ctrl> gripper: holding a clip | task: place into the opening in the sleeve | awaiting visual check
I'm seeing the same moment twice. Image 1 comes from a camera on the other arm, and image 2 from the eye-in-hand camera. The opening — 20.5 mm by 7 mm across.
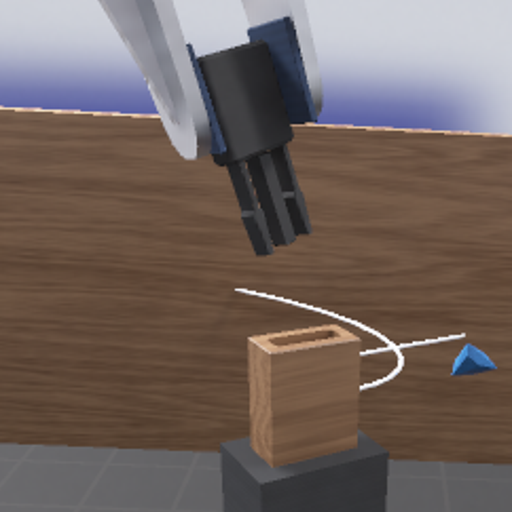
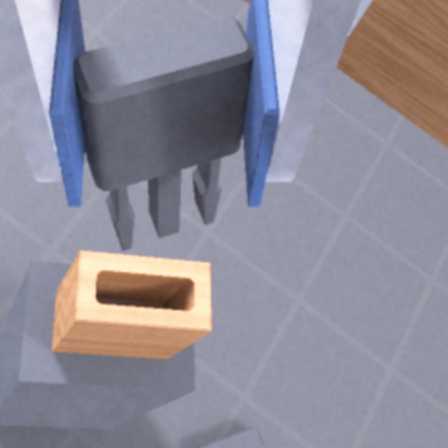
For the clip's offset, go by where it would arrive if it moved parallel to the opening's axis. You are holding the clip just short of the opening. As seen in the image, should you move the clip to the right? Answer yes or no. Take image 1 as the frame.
Yes
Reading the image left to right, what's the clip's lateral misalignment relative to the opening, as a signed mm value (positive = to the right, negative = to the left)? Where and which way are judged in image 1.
-5.2 mm
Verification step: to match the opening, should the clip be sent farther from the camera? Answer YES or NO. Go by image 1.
NO
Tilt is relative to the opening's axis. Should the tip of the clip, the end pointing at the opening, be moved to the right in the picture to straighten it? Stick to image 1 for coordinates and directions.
No
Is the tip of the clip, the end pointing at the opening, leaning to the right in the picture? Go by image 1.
Yes
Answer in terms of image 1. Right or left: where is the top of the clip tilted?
left
